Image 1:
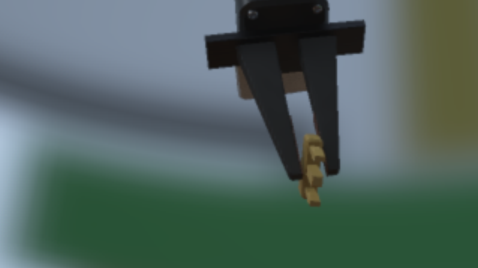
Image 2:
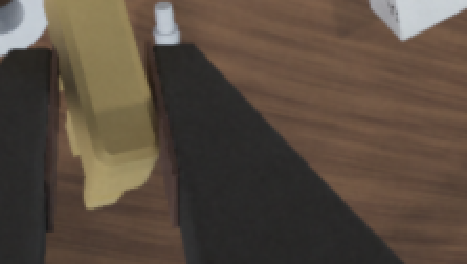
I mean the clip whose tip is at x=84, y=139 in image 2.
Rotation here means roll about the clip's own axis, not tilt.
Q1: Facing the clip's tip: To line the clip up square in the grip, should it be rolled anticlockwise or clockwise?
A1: anticlockwise
